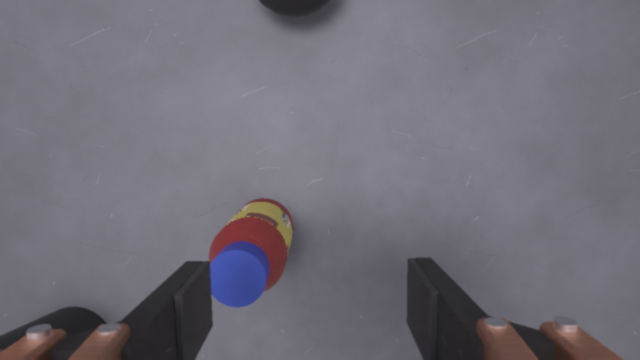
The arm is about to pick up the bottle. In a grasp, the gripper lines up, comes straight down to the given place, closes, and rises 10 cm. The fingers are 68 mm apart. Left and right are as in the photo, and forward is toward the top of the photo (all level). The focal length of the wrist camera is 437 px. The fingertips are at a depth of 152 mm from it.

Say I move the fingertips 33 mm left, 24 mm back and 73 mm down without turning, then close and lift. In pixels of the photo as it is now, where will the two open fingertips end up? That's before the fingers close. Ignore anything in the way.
(182, 283) and (313, 281)

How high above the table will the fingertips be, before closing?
84 mm

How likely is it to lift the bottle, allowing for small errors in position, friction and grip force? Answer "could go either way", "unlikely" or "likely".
likely

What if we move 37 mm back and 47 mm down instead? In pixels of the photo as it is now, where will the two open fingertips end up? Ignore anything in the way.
(238, 332) and (384, 330)
